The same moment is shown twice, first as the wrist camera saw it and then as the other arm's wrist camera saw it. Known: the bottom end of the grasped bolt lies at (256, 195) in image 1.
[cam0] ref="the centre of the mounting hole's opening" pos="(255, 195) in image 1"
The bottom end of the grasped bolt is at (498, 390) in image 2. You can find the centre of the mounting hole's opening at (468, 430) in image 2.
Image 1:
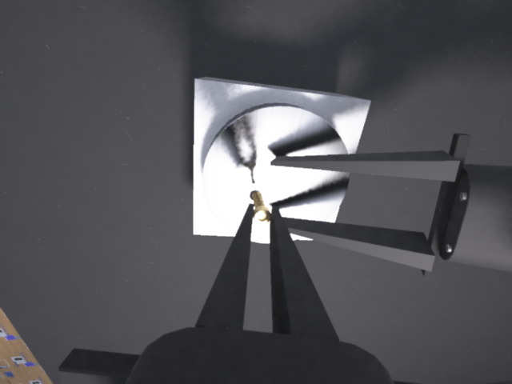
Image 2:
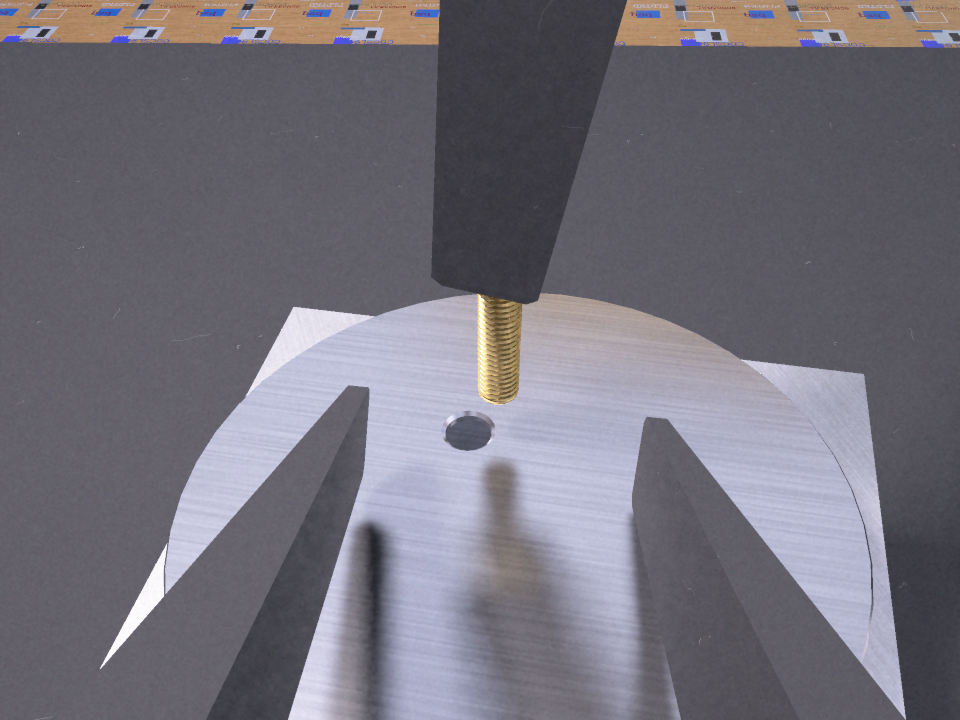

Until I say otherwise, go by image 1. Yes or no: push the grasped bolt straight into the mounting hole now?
No. Move the grasped bolt 1 mm left and 6 mm to the far side. Then guide it straight in.
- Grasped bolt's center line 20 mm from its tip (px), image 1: (259, 206)
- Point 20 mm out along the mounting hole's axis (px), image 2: (464, 358)
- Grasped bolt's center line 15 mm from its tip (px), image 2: (499, 334)
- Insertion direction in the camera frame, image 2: [0.03, 0.73, 0.68]
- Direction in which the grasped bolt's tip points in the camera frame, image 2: [0.00, 0.71, 0.70]
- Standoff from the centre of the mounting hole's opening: 12 mm
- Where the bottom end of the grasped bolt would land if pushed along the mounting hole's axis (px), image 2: (499, 433)
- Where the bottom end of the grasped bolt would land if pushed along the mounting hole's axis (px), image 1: (255, 188)
